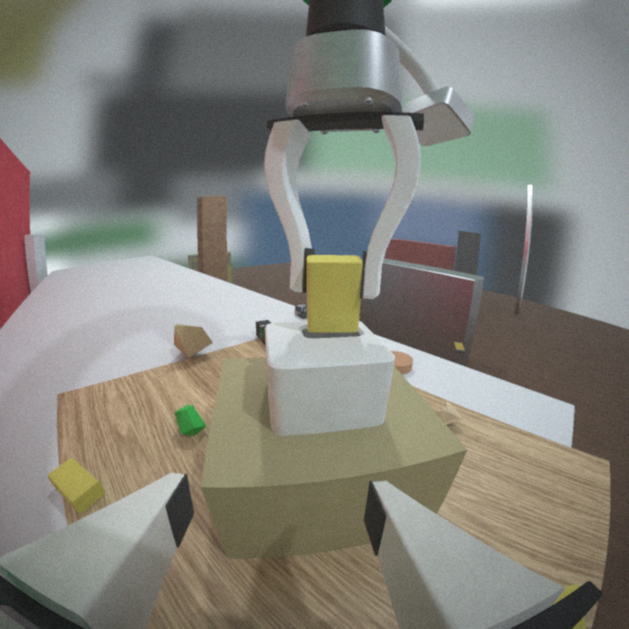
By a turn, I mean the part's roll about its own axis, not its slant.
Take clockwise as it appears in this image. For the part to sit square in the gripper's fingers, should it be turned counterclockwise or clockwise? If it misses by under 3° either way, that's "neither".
clockwise
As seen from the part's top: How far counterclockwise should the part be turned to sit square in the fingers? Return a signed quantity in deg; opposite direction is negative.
-17
